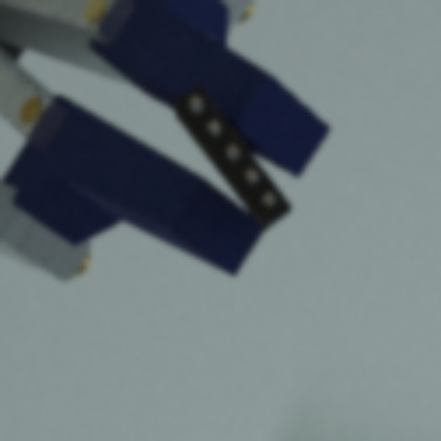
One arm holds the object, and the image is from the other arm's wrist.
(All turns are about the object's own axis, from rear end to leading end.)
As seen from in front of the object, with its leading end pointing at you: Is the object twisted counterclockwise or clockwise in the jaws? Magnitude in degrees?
clockwise, 18°
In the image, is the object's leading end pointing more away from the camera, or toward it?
toward
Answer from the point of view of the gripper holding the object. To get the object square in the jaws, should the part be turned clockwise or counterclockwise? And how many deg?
clockwise, 18°
